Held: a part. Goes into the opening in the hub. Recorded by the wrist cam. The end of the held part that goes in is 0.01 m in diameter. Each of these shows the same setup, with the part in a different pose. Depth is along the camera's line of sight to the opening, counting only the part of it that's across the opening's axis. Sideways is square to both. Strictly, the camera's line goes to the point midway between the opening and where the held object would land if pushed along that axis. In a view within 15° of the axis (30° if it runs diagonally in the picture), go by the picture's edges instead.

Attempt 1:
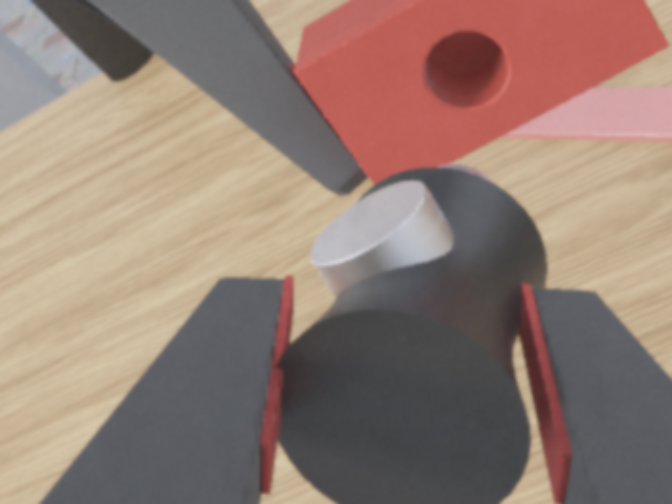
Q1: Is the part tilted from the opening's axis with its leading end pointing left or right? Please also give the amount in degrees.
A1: 11.8° right

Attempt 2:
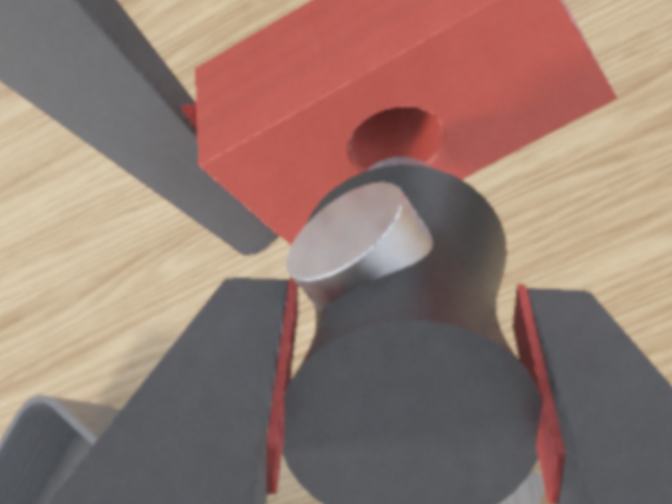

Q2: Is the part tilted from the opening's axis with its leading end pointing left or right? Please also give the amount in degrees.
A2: 6.0° right

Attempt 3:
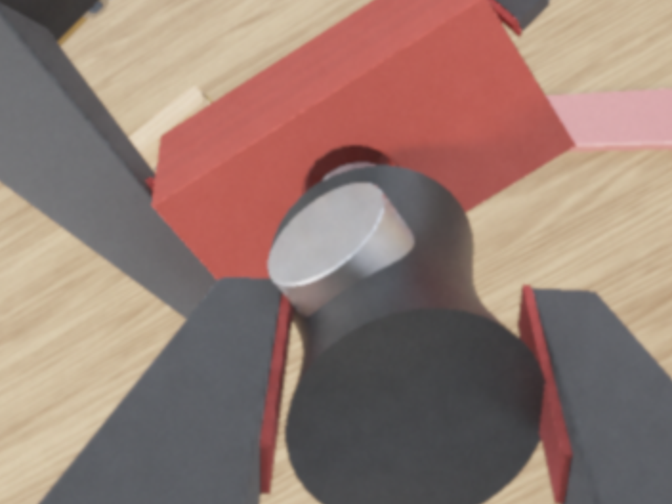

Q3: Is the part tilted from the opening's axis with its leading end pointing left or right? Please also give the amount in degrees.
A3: 0.8° left

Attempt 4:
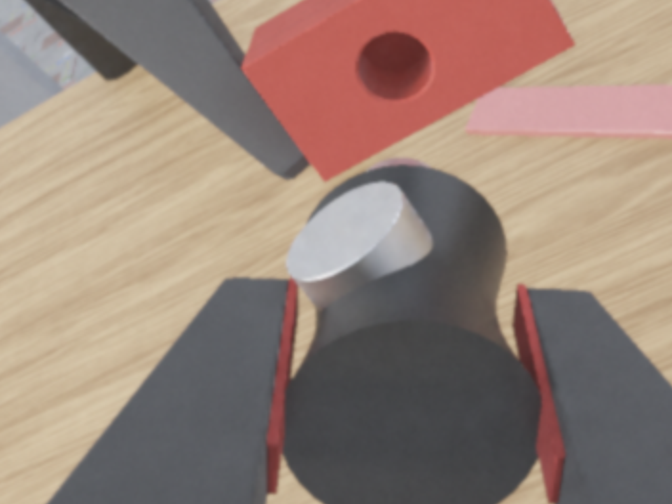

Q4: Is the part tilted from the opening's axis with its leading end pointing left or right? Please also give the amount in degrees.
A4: 0.0°

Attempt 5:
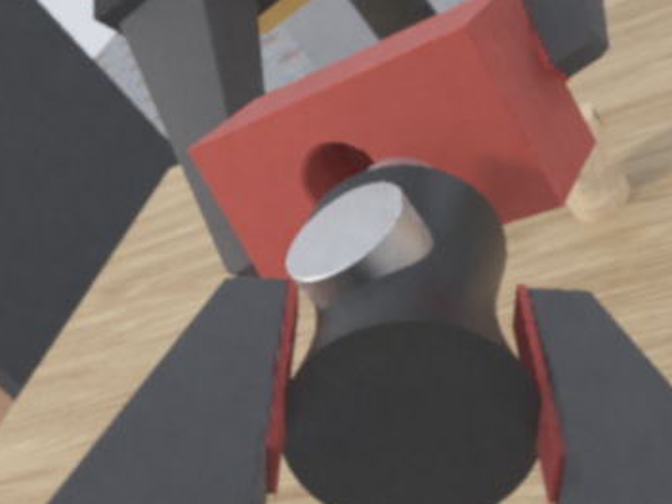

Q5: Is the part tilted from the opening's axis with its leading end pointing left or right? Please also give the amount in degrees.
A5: 19.5° left

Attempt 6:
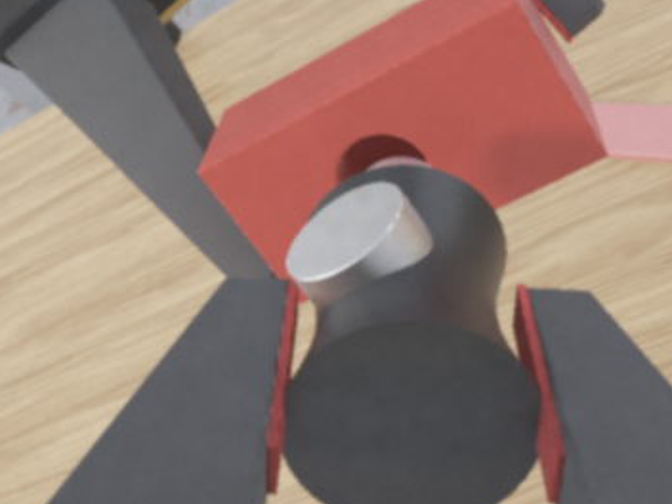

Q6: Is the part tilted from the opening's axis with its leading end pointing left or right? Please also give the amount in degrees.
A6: 2.9° left

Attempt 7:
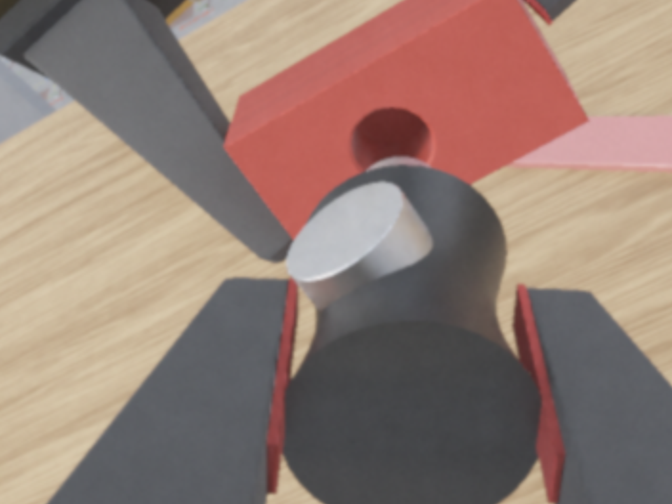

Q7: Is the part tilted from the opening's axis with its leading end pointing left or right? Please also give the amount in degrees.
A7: 0.7° right

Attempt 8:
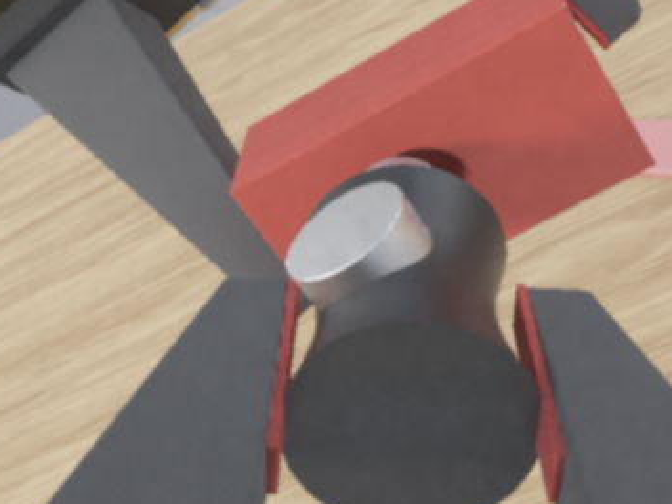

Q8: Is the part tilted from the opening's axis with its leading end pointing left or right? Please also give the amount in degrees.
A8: 0.0°
